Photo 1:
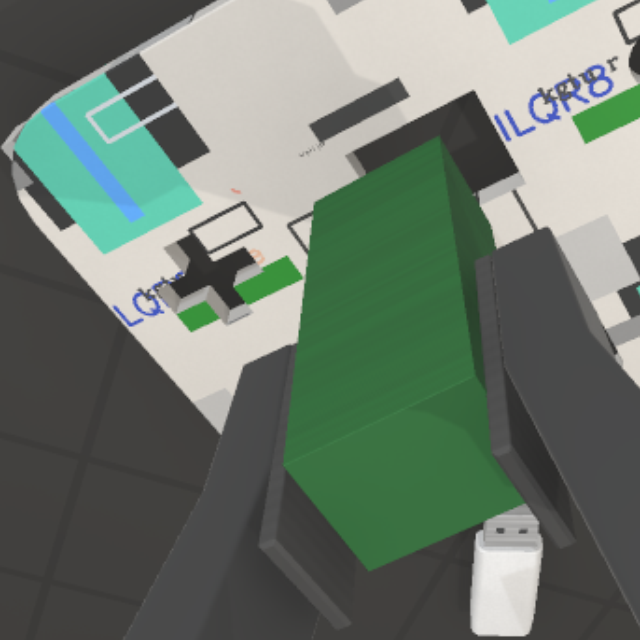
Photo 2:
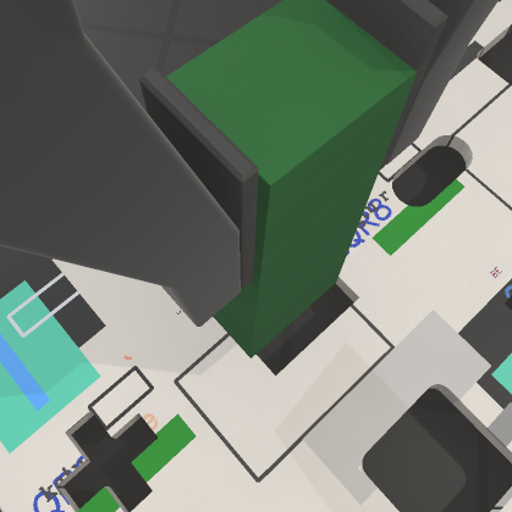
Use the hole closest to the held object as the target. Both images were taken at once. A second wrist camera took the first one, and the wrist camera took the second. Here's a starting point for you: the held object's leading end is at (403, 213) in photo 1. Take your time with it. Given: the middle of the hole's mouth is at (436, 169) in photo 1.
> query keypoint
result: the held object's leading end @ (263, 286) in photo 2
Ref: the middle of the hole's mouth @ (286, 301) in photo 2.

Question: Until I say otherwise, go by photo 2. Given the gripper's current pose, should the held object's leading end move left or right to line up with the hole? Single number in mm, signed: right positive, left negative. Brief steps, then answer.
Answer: Leading end at (263, 286), hole at (286, 301)
Gap along the axis ≈ 16.9 mm
Pushed straight in, it lands at (261, 307)
Its miss has a component of 23.6 px left
Scale that way ≈ 4.19 px/mm
Offset = 23.6 / 4.19 = 5.6 mm
Answer: 5.6
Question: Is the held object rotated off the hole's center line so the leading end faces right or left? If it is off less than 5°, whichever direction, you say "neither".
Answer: neither
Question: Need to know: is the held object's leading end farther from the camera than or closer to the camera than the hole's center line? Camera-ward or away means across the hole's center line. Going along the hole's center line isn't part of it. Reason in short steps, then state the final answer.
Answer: Photo 2: leading end at (263, 286), hole at (286, 301)
Photo 1: leading end at (403, 213), hole at (436, 169)
Let g be the gap along the axis, d the offset away from photo 2's camera, and s the offset to the right in photo 2
s ≈ -5.6 mm
In photo 2 it looks 2.0 mm out along the axis: 0.27 g + 0.96 d + 0.06 s = 2.0
In photo 1 it looks 7.5 mm out along the axis: 0.46 g - 0.81 d + 0.38 s = 7.5
Solving: g = 16.9 mm, d = -2.3 mm
Answer: closer
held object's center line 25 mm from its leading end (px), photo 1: (407, 282)
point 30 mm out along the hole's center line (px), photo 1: (439, 252)
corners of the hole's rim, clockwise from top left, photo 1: (344, 155), (474, 89), (526, 183), (401, 242)
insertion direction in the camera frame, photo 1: [0.00, -0.56, 0.83]
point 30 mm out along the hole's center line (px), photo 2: (295, 260)
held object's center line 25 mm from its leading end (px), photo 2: (269, 237)
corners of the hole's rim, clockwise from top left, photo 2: (212, 305), (295, 233), (359, 297), (275, 376)
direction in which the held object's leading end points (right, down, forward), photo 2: [-0.03, 0.49, 0.87]
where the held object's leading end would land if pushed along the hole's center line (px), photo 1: (404, 169)
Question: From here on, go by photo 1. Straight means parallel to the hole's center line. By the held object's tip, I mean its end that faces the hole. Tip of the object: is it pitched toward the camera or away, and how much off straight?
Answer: Away, 4°
